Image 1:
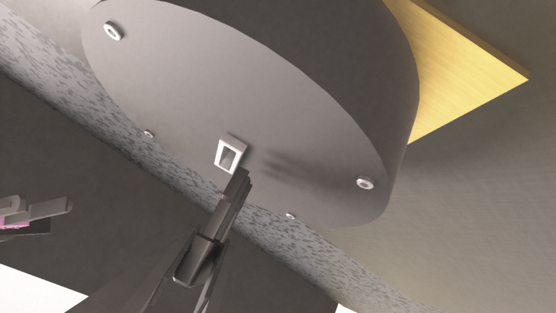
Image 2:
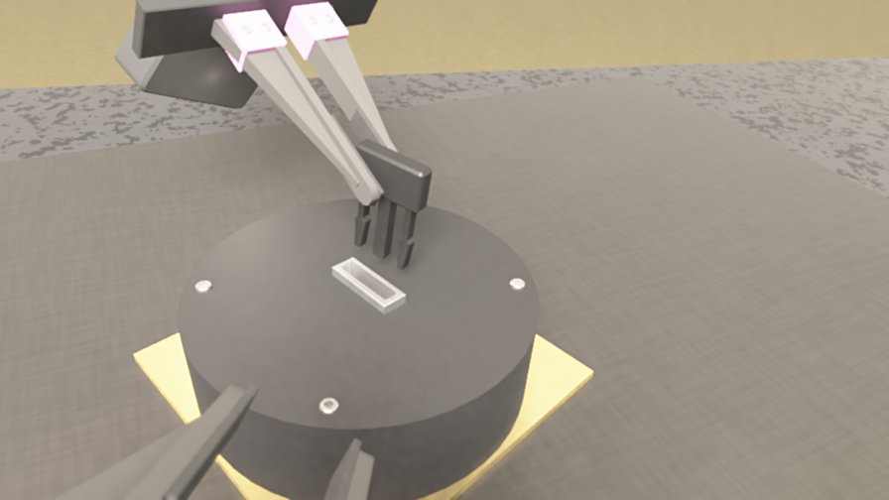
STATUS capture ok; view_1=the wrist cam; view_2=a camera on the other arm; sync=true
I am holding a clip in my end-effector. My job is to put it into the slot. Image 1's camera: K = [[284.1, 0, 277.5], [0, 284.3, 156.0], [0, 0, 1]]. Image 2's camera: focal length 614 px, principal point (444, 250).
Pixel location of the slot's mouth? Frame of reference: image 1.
(226, 159)
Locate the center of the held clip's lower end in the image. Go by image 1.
(245, 176)
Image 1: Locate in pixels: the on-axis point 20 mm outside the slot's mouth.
(202, 197)
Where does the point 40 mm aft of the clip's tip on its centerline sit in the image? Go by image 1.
(199, 267)
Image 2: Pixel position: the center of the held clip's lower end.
(381, 254)
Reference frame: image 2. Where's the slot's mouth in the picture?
(368, 280)
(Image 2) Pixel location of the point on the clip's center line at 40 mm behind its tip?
(392, 168)
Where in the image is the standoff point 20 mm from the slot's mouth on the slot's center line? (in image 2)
(367, 237)
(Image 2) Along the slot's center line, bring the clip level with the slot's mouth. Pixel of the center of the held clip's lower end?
(381, 262)
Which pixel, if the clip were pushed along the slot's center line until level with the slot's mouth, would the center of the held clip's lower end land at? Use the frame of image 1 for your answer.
(250, 168)
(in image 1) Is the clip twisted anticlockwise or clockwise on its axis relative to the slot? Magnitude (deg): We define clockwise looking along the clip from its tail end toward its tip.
anticlockwise, 13.1°
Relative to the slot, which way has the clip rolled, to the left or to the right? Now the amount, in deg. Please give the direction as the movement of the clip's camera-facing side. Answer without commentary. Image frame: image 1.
left, 13.1°
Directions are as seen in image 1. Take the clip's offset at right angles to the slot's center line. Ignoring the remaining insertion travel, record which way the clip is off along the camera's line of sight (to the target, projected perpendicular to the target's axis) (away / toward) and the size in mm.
Toward, 5.7 mm
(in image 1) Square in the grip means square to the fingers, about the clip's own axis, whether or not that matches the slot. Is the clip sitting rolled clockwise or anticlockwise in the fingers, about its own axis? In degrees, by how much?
anticlockwise, 13.2°
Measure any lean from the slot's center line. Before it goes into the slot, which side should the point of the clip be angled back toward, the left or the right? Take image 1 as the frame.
It should be angled back toward the right.
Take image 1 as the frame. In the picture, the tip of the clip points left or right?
left
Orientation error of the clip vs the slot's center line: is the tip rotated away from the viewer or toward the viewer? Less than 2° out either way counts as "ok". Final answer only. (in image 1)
toward
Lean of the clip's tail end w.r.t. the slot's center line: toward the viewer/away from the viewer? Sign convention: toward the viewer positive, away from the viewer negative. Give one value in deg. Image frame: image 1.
-5.4
